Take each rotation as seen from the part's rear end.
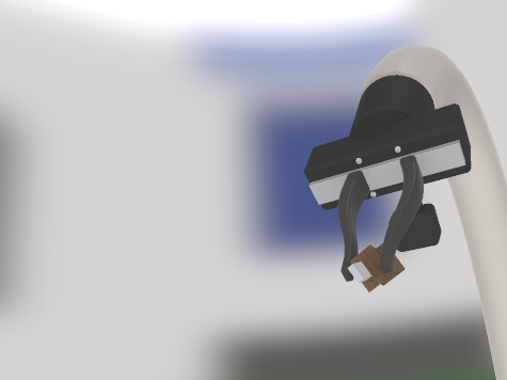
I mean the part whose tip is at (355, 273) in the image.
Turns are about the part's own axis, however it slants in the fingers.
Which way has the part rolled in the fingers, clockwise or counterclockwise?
clockwise
